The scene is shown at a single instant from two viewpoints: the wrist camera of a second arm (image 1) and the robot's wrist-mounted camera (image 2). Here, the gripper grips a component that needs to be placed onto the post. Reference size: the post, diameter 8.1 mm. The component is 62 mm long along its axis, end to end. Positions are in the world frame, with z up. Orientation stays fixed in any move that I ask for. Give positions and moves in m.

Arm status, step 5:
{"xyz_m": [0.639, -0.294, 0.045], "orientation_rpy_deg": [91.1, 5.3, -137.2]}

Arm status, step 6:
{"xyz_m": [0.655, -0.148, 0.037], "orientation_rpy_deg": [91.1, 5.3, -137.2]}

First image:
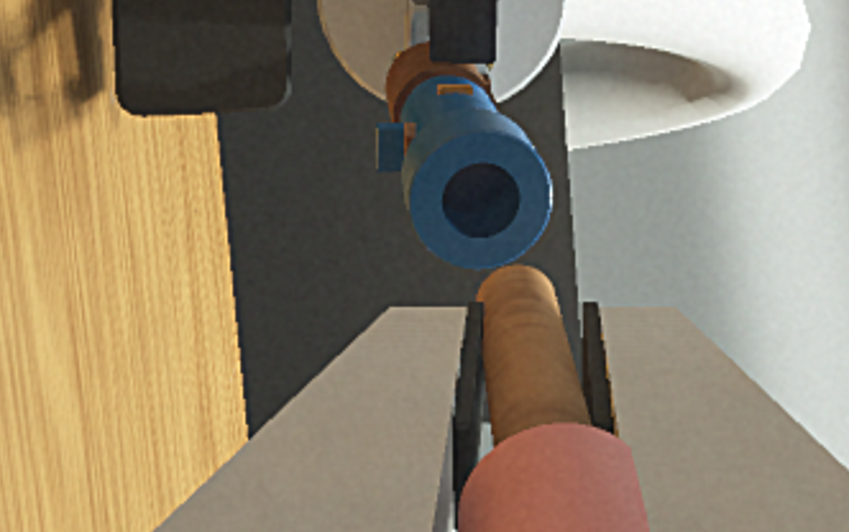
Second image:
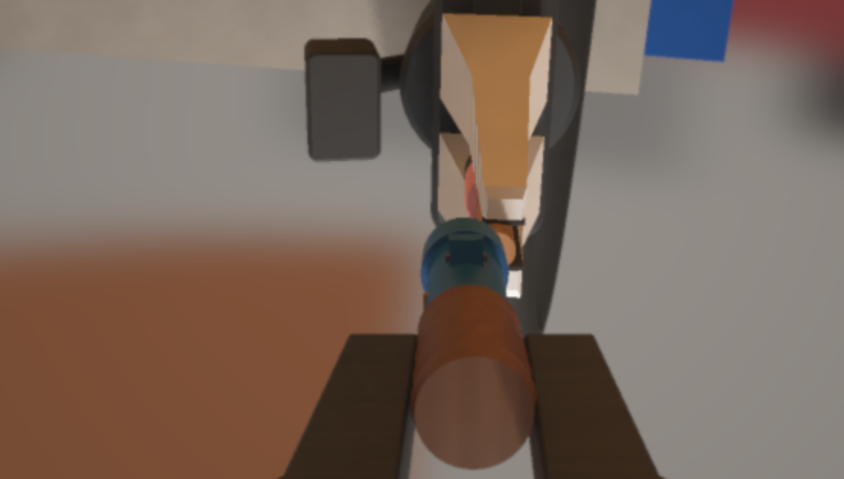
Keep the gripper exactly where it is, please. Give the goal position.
[0.655, -0.148, 0.037]
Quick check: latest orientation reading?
[91.1, 5.3, -137.2]
